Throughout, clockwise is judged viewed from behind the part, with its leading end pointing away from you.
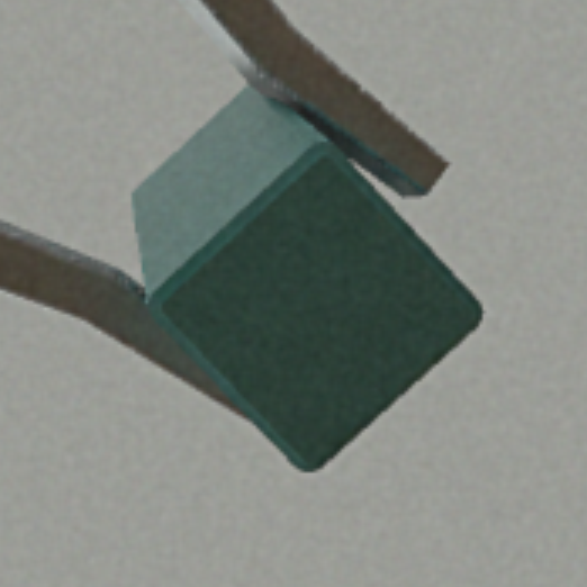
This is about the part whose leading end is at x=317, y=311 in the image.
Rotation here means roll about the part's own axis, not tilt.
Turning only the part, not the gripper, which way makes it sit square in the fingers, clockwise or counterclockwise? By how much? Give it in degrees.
clockwise, 10 degrees
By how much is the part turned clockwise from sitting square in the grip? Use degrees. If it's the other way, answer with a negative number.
-10
